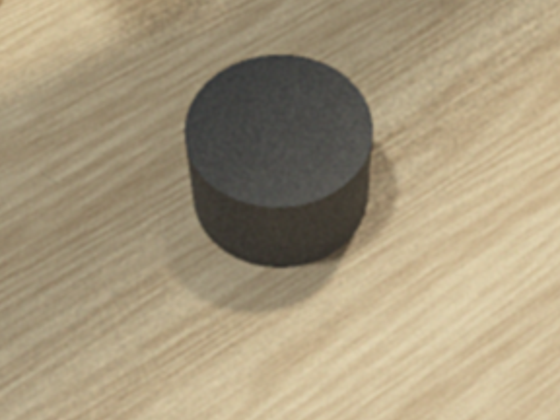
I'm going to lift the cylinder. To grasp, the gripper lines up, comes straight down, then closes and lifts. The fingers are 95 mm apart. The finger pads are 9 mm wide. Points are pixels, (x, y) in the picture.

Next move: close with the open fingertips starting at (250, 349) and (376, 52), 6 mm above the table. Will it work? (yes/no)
yes
